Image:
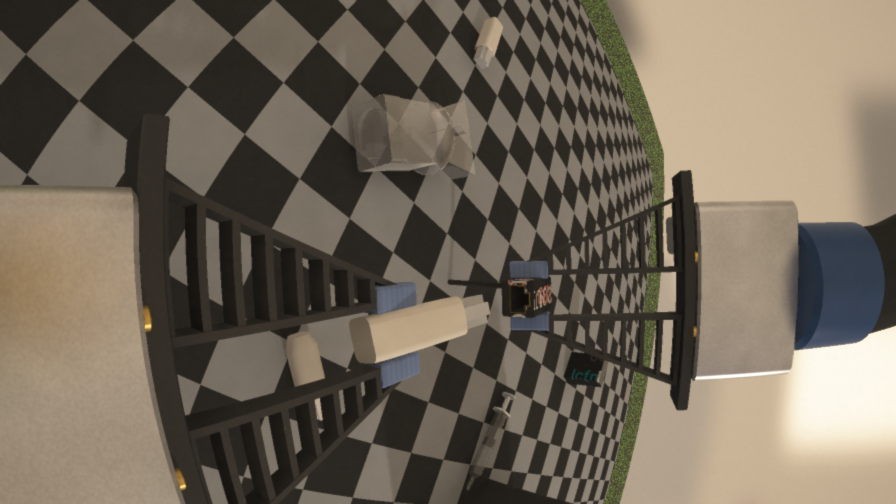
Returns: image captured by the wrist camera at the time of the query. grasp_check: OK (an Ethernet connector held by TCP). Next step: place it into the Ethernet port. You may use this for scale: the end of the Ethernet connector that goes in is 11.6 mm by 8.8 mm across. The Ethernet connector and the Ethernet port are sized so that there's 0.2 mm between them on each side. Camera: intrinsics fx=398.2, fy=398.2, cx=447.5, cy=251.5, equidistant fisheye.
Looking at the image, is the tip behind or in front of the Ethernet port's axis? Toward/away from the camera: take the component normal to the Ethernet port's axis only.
Behind

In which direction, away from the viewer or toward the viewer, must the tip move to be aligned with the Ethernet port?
Toward

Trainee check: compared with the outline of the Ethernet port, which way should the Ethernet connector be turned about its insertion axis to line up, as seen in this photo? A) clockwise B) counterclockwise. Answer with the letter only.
A

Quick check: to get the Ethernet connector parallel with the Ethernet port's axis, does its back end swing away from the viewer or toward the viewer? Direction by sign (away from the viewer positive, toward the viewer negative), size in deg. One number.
-10

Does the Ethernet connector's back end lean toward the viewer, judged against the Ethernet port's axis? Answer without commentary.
No
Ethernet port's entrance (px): [517, 299]
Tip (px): [479, 309]
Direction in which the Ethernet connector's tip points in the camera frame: [0.70, -0.08, 0.71]
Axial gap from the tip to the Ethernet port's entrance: 2.7 cm
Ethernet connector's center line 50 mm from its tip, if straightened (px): [397, 333]
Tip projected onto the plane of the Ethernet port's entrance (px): [508, 300]
